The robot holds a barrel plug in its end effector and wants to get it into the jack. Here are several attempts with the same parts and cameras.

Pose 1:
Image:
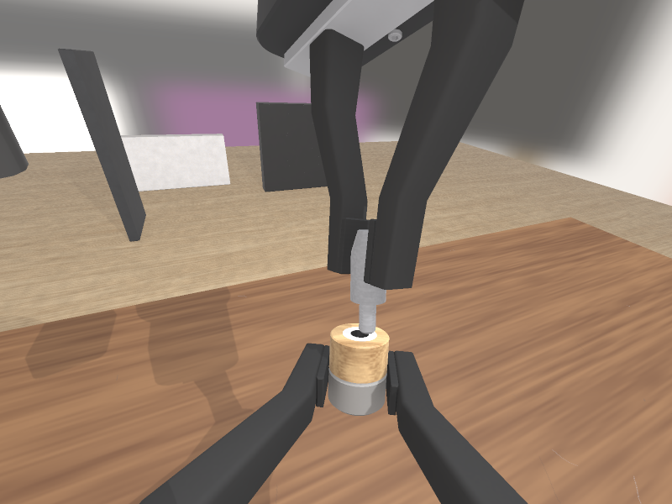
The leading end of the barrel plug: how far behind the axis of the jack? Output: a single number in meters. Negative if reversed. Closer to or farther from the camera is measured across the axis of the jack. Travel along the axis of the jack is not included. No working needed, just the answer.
-0.0033

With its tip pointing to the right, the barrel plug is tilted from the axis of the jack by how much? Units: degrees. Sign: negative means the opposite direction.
1.7

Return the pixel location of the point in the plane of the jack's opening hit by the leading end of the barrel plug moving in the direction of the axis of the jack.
(366, 338)

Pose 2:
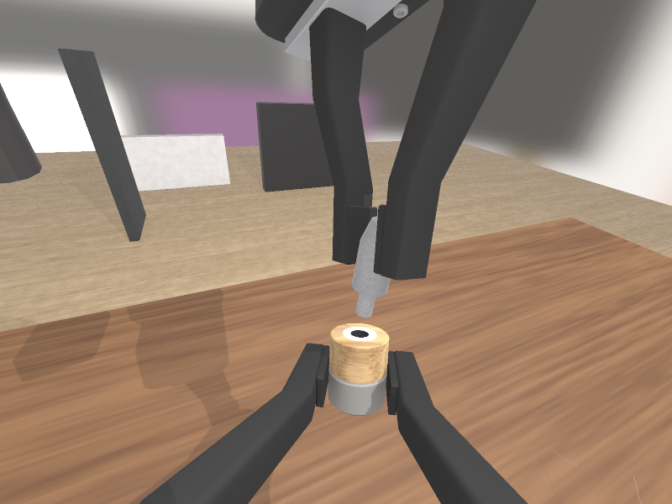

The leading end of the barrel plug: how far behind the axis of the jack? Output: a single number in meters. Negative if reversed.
-0.0013

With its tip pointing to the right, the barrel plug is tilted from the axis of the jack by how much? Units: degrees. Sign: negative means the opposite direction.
-7.7

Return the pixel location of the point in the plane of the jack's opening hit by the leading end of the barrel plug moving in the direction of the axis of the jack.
(362, 335)
